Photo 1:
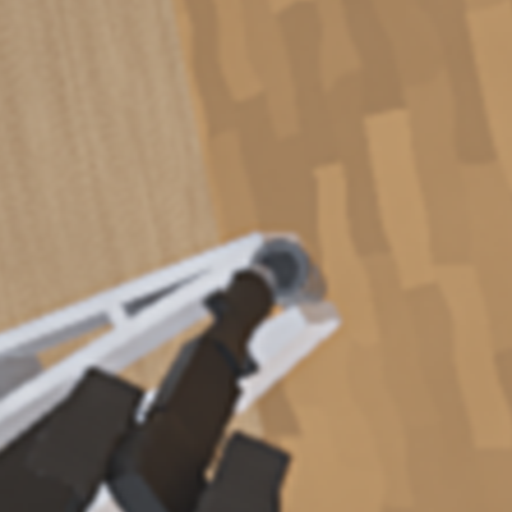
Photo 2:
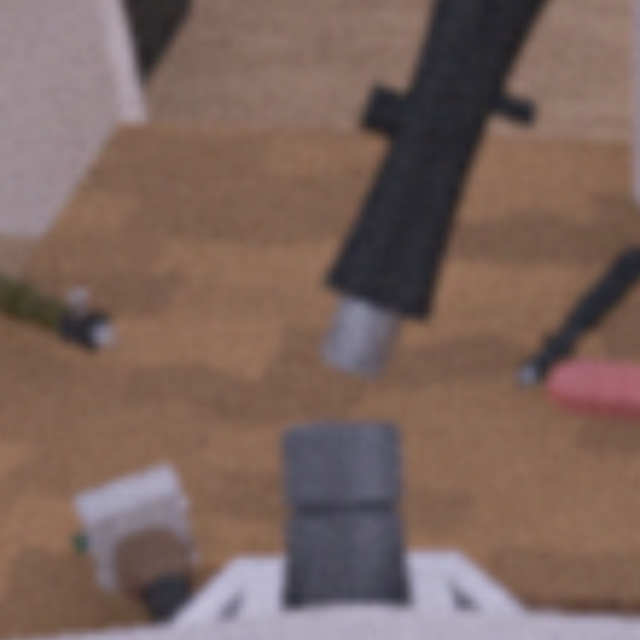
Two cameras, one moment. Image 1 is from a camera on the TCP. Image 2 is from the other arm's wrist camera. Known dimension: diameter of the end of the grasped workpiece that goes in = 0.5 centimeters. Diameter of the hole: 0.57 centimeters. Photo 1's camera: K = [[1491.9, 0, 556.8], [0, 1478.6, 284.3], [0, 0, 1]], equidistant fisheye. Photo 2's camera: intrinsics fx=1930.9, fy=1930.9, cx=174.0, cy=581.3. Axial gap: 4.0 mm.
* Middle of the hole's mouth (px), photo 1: (279, 268)
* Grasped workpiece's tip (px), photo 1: (257, 281)
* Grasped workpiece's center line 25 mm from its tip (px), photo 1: (222, 349)
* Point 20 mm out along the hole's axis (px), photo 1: (258, 249)
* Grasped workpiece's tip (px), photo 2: (351, 367)
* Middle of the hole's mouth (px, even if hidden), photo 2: (340, 427)
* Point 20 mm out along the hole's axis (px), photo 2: (331, 160)
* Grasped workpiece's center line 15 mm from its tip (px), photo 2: (425, 168)
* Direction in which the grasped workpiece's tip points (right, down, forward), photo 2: [-0.33, 0.91, 0.27]
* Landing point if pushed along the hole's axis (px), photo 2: (353, 422)
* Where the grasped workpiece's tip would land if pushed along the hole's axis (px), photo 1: (261, 284)

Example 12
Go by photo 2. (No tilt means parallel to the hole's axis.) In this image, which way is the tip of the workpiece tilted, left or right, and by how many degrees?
Left, 22 degrees

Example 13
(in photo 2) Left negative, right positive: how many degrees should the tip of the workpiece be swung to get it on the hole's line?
22°

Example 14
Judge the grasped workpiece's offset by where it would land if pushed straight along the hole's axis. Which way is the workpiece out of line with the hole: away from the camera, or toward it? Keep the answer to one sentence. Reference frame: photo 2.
It is out of line toward the camera.

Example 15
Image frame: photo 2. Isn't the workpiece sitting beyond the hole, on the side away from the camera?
No

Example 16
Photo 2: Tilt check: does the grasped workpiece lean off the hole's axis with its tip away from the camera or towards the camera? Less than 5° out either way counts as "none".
Away

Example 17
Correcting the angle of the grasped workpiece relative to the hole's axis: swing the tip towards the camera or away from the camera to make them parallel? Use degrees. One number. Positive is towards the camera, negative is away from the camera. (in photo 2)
16
